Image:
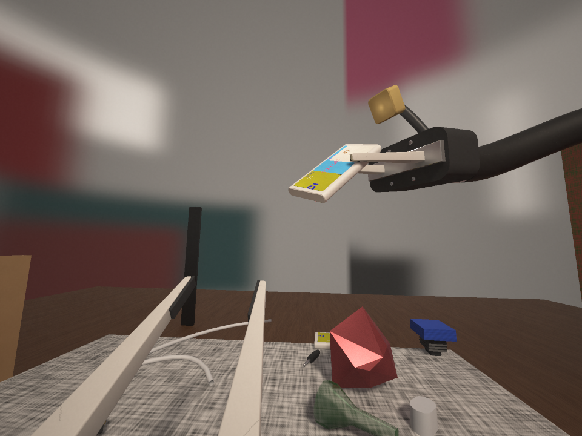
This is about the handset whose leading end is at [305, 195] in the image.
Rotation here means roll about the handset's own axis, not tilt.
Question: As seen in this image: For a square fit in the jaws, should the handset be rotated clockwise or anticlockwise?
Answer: anticlockwise
